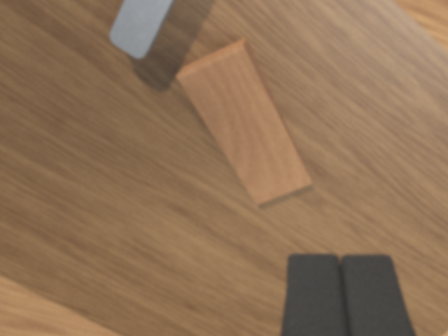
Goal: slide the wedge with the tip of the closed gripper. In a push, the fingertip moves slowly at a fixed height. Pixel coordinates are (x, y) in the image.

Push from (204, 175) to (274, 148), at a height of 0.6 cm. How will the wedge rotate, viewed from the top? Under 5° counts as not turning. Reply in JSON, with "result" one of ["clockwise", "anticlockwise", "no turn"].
{"result": "anticlockwise"}
